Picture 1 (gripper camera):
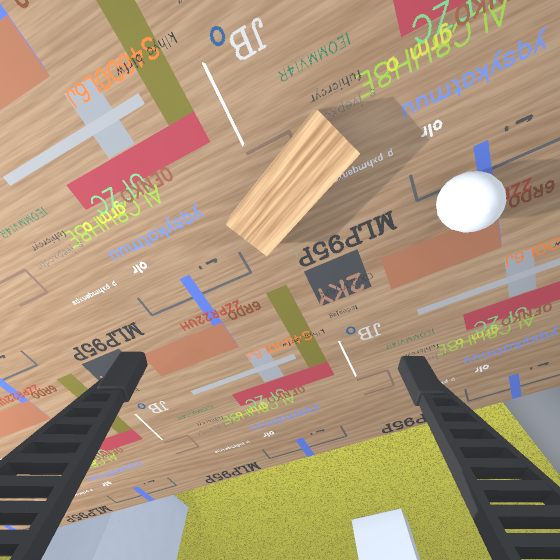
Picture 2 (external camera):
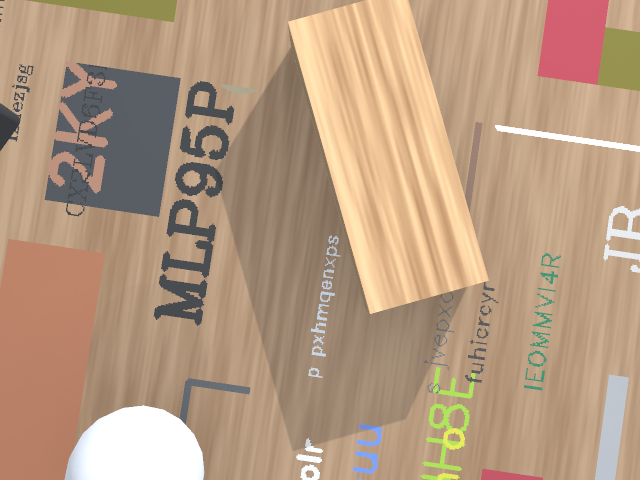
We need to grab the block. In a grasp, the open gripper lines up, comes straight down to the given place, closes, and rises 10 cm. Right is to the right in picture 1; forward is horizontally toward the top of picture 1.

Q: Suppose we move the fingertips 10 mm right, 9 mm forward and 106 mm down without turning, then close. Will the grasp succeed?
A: No

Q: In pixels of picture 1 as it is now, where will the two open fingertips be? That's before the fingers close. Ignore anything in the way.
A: (218, 239) and (362, 242)

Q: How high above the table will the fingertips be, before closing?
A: 8 mm

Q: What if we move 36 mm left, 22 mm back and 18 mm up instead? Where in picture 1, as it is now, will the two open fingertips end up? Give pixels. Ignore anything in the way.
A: (45, 437) and (309, 440)

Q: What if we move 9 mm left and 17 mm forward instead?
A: (112, 324) and (382, 328)

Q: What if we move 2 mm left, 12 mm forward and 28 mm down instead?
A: (160, 294) and (378, 298)

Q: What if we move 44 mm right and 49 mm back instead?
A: (262, 436) and (472, 438)

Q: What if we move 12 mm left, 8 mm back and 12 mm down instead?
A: (134, 352) and (359, 355)

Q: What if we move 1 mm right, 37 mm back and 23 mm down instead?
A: (179, 381) and (371, 383)

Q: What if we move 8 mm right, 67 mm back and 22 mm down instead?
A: (201, 420) and (377, 422)

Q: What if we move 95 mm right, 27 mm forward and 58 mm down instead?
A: (361, 241) and (550, 245)
